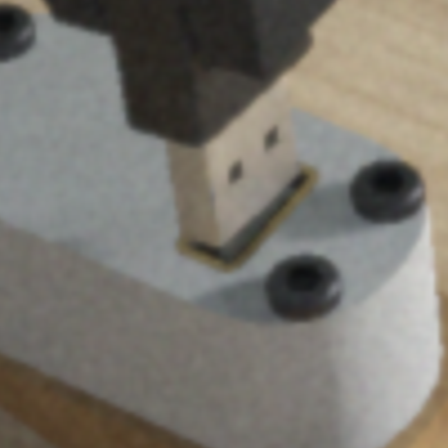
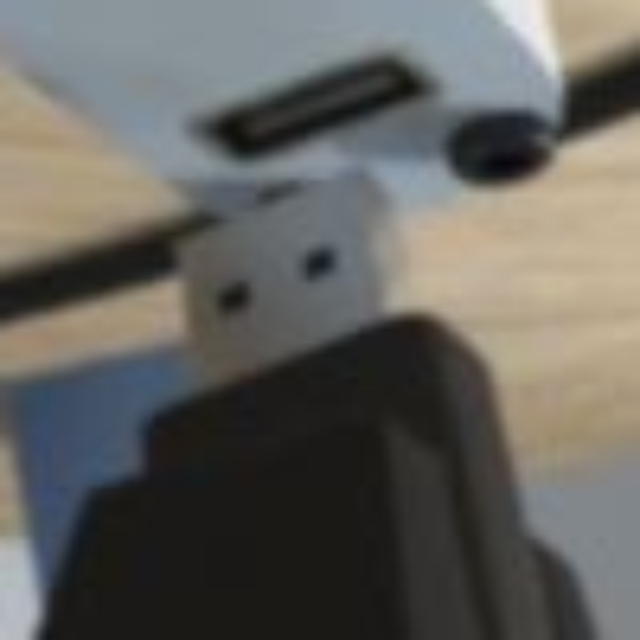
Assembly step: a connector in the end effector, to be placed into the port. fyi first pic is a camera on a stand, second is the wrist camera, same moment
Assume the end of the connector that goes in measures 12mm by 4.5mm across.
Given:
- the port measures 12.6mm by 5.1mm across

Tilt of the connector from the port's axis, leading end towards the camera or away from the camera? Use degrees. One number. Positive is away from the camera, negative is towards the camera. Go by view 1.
-9
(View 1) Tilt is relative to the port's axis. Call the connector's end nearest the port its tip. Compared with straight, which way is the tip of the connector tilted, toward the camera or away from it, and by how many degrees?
Toward the camera, 9°
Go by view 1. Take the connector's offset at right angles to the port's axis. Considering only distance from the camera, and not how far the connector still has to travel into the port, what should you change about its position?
Move it farther from the camera
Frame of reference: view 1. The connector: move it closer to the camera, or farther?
Farther
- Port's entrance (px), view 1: (248,210)
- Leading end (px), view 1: (240,204)
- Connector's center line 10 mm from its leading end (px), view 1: (225,107)
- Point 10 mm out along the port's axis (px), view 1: (237,126)
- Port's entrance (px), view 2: (314,110)
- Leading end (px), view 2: (285,220)
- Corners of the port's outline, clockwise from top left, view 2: (196,126), (393,53), (432,91), (241,161)
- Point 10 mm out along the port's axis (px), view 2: (332,262)
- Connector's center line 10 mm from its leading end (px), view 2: (307,362)
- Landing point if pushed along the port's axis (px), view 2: (277,146)
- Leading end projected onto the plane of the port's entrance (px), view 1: (246,247)
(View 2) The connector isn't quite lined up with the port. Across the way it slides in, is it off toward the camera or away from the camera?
away
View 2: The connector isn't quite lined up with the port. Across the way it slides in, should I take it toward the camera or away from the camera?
toward
